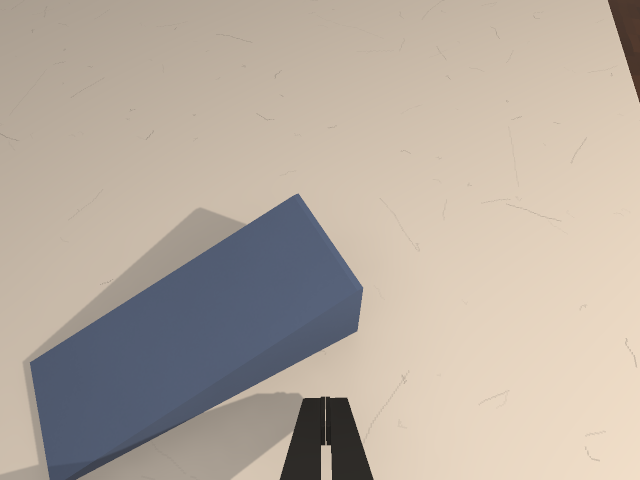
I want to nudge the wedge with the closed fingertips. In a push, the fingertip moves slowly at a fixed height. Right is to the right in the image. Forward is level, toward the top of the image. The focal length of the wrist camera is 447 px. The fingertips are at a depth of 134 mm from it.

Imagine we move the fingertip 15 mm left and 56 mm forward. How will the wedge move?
It slides, and turns counterclockwise by about 35° (seen from above).

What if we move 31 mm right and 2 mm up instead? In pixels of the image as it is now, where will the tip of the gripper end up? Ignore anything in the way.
[431, 402]
